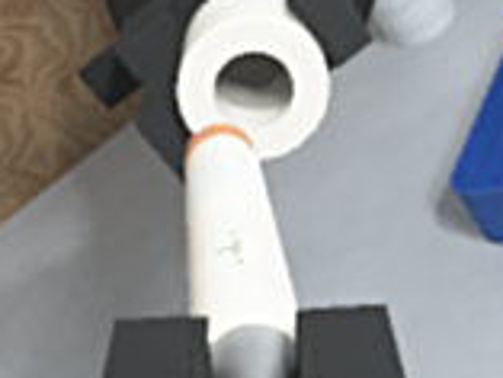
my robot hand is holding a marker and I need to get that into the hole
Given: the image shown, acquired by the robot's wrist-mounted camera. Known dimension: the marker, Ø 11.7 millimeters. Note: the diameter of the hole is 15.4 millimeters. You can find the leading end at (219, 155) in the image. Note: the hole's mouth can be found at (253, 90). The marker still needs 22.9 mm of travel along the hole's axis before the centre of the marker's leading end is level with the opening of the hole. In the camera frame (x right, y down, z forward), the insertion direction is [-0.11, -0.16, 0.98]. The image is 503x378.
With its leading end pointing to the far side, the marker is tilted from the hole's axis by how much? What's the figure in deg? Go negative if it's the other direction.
+6
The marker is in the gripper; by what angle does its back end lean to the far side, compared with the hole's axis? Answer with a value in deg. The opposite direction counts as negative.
-6
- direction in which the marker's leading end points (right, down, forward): [-0.17, -0.05, 0.98]
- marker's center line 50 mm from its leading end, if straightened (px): (213, 299)
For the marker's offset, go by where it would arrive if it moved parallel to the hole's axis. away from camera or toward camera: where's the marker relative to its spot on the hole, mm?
away from camera, 4 mm
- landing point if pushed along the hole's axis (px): (221, 111)
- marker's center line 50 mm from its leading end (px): (234, 258)
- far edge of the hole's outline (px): (253, 129)
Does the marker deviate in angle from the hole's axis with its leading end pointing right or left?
left
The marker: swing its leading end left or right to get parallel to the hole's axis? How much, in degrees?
right, 3 degrees
